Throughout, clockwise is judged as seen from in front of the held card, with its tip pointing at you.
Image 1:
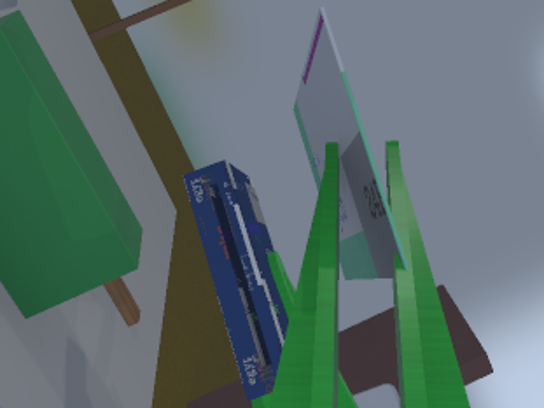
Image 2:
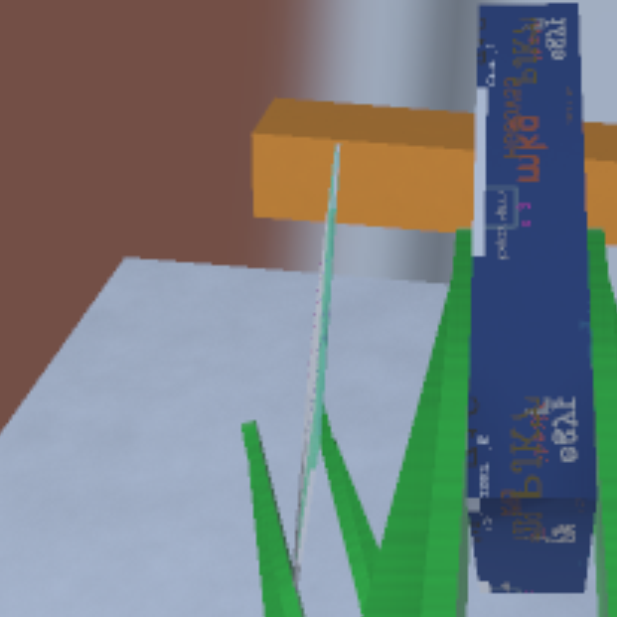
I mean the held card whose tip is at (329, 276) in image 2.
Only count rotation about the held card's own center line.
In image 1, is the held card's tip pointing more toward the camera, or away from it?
away
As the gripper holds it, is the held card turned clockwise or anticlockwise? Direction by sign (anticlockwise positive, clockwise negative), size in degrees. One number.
-17
